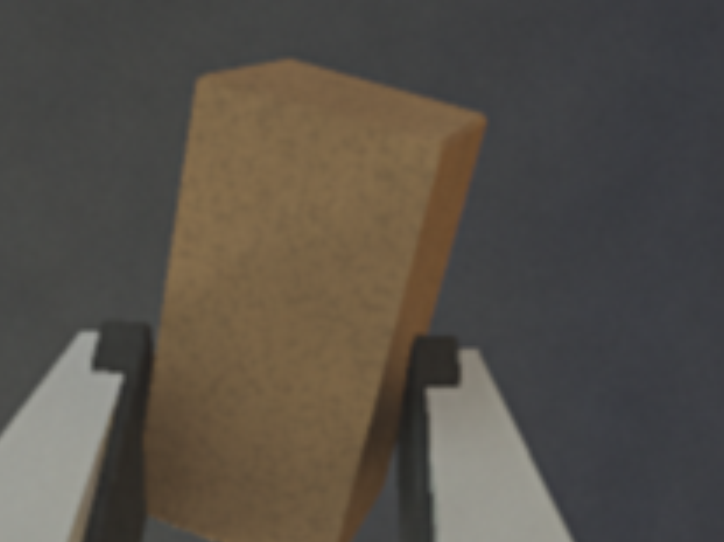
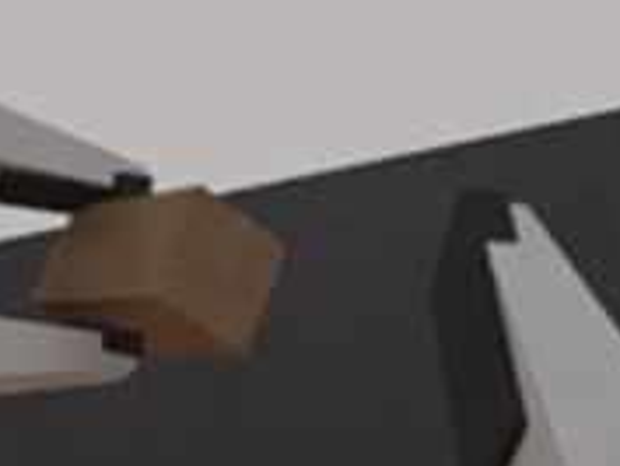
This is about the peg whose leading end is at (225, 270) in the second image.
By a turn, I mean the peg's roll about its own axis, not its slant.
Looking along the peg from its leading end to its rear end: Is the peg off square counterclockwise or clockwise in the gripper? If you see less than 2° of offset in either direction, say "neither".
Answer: Clockwise
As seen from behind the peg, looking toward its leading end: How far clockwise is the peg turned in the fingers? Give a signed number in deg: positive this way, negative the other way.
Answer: -17
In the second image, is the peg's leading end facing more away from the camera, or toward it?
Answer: Toward
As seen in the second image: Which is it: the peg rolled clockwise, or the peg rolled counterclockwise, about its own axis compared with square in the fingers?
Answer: Clockwise
